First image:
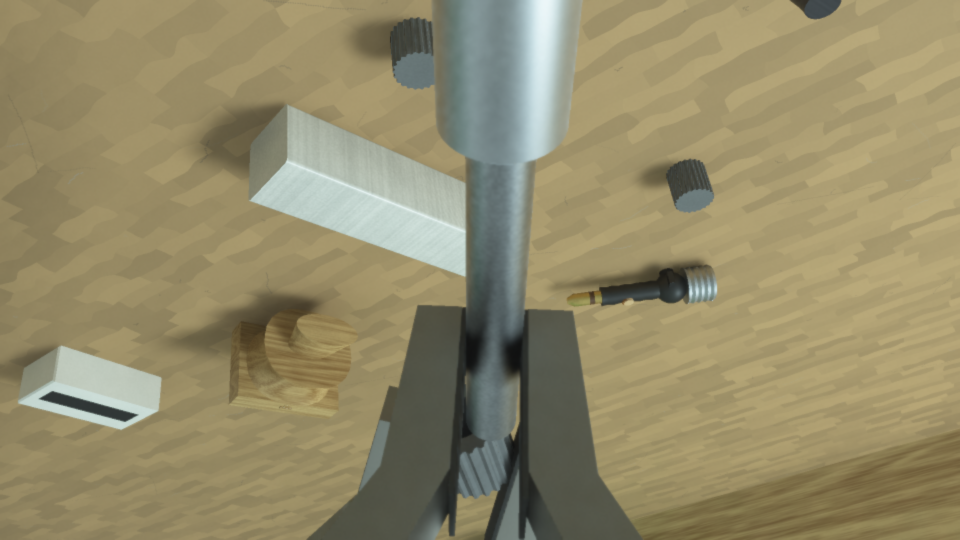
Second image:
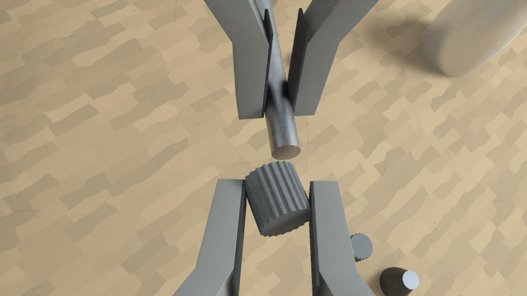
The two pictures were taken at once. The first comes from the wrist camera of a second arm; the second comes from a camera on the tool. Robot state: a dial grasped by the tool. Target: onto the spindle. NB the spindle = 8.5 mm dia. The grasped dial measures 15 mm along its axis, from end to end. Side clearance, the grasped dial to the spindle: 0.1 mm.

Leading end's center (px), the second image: x=268, y=176

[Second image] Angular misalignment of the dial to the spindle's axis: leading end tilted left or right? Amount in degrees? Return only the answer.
Left, 12°

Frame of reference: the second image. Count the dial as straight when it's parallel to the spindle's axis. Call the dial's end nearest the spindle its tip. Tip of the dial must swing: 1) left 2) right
2

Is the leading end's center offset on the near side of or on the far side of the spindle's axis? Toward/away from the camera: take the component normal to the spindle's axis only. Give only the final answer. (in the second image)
Far side

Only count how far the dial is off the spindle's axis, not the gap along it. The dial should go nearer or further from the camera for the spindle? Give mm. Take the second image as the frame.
Nearer, 2 mm.
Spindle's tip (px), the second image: x=286, y=152
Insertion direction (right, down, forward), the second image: [-0.13, -0.86, 0.50]
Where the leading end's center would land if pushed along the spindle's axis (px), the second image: x=265, y=159
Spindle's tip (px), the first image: x=491, y=418
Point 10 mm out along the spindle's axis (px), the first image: x=490, y=448
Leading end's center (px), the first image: x=459, y=417

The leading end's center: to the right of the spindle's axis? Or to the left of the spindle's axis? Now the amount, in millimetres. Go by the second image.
Left, 6 mm
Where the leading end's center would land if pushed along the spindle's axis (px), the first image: x=459, y=401
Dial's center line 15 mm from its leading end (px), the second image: x=287, y=222
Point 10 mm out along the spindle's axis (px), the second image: x=291, y=184
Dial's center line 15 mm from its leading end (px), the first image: x=476, y=460
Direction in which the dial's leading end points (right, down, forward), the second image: [-0.34, -0.81, 0.48]

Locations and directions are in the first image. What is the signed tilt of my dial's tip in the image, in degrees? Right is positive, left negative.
-12°

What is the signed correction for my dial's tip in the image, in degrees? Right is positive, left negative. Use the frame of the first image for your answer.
12°
